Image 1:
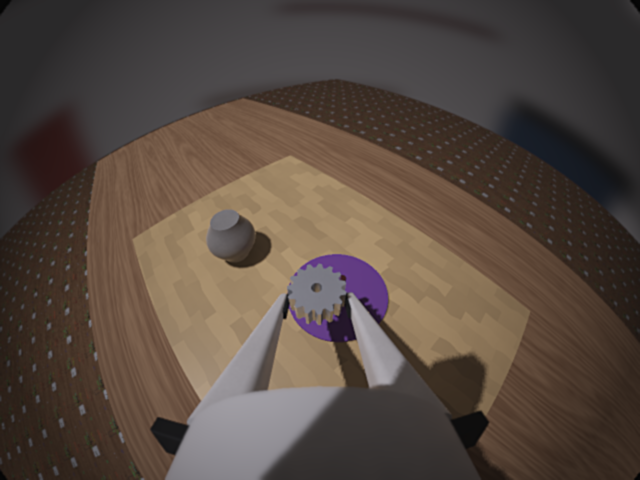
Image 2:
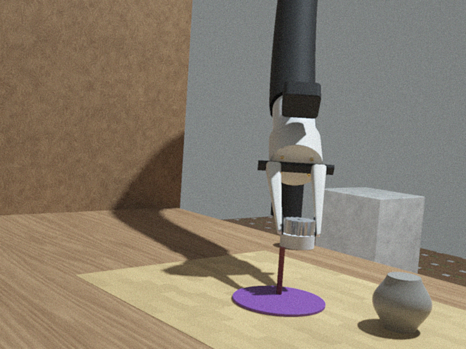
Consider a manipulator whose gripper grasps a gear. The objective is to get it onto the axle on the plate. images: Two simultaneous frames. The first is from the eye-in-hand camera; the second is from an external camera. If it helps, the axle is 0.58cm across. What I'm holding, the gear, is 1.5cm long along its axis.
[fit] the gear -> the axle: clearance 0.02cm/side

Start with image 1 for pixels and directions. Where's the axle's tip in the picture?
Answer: [342, 278]
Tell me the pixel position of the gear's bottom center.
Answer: [317, 299]
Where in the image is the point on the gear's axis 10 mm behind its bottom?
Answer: [316, 291]
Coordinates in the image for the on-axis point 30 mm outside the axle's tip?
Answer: [345, 250]
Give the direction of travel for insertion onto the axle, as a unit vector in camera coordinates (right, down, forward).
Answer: [0.00, 0.67, 0.74]
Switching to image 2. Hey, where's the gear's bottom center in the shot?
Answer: [298, 233]
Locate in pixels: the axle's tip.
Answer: [282, 247]
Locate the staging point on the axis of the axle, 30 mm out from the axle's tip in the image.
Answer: [284, 217]
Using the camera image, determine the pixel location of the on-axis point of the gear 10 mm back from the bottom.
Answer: [299, 223]
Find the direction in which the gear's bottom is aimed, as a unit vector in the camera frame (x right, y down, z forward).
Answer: [-0.07, 0.99, 0.08]
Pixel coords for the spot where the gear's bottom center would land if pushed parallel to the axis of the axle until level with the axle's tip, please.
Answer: [297, 243]
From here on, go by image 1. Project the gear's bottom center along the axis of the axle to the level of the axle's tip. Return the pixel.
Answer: [317, 308]
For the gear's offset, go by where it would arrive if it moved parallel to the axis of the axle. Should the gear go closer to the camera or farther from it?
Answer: Farther
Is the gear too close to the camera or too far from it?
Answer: Too close
